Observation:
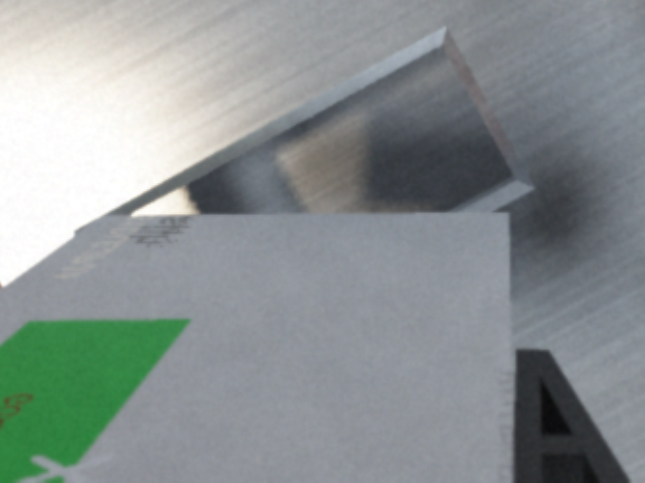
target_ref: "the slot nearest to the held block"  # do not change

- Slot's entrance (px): (303,209)
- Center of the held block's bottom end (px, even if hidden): (309,278)
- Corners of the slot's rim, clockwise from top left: (90,236), (440,45), (516,182), (166,373)
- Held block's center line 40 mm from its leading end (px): (216,445)
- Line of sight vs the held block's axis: 24°
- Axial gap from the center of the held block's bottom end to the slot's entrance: 10 mm
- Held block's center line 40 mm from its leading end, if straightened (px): (204,406)
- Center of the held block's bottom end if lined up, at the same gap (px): (284,226)
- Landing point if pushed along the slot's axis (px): (326,257)

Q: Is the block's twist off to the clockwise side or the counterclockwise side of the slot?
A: clockwise

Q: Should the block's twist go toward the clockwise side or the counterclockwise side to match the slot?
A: counterclockwise

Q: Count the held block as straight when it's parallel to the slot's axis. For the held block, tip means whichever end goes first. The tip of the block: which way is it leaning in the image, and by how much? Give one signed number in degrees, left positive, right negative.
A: 2°

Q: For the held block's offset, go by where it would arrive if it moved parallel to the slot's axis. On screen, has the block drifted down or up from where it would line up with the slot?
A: Down

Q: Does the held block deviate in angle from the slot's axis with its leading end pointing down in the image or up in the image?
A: Up
